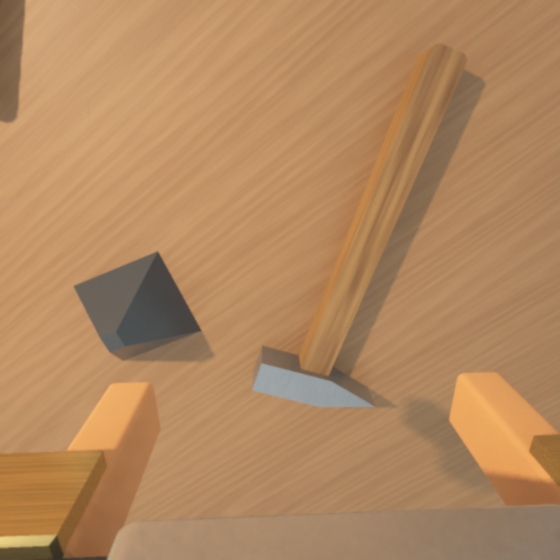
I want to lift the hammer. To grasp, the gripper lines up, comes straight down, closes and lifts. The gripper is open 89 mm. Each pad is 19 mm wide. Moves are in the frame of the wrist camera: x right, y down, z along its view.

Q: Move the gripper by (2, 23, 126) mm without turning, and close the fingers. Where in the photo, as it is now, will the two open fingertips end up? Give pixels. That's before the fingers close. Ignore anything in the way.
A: (227, 371) and (360, 367)

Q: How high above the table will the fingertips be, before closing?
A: 5 mm

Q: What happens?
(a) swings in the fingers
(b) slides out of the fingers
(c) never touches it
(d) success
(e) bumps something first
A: d
